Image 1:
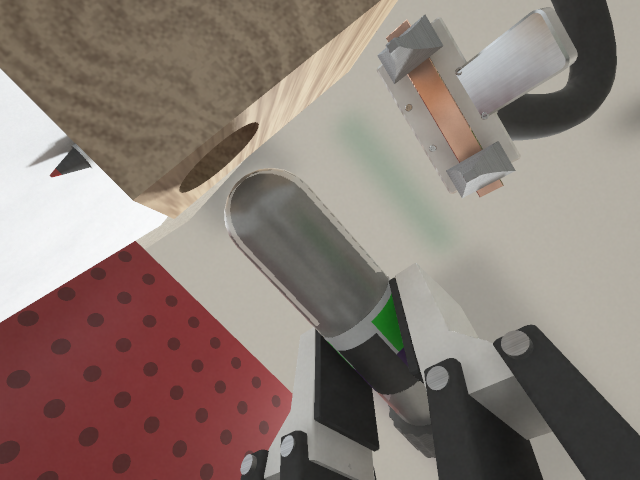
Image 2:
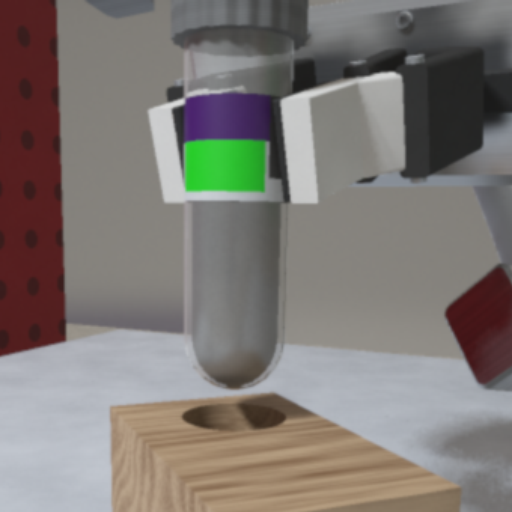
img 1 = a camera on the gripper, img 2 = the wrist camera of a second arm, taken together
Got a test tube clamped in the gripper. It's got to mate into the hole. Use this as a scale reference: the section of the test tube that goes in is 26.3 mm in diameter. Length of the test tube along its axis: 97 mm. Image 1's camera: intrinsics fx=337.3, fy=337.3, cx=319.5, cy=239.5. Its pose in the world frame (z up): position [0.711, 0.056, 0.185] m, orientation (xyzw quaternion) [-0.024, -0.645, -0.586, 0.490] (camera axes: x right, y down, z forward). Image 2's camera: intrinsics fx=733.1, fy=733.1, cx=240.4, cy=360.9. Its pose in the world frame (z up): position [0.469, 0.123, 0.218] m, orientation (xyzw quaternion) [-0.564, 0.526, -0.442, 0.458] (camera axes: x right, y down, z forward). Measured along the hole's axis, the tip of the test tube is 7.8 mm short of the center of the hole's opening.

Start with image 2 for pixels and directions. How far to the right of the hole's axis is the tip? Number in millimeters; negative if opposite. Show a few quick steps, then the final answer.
Tip at [233, 387], hole at [233, 416]
Gap along the axis ≈ 7.8 mm
Pushed straight in, it lands at [233, 416]
Its miss has a component of 0.5 px to the left
Scale that way ≈ 3.76 px/mm
Offset = 0.5 / 3.76 = 0.1 mm
Answer: -0.1
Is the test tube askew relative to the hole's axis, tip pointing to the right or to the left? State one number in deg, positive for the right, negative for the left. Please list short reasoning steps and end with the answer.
Tip at [233, 387]
50 mm back along its center line: [236, 193]
If it were straight, that would be at [236, 193]
The difference has a component of 0.0 px to the left
At about 3.99 px/mm, that's 0.0 / 3.99 = 0.0 mm
Its back end leans asin(0.0 / 50) = 0° that way
Answer: 0
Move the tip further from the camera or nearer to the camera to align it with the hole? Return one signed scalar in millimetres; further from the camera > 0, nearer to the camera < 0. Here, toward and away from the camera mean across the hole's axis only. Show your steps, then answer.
Image 2: tip at [233, 387], hole at [233, 416]
Image 1: tip at [240, 180], hole at [220, 158]
Let g be the gap along the axis, d the offset away from image 2's camera, and s the offset to the right in image 2
s ≈ -0.1 mm
In image 2 it looks 7.5 mm out along the axis: 0.96 g + 0.26 d = 7.5
In image 1 it looks -0.1 mm across the axis (right is positive): -0.86 d + 0.52 s = -0.1
Solving: g = 7.8 mm, d = 0.1 mm
Answer: -0.1
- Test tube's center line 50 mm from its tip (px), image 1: [357, 308]
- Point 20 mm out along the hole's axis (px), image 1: [271, 213]
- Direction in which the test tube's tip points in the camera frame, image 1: [-0.66, -0.73, -0.17]
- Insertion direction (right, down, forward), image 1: [-0.66, -0.73, -0.17]
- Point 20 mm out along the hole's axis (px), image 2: [235, 342]
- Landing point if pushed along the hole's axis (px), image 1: [220, 158]
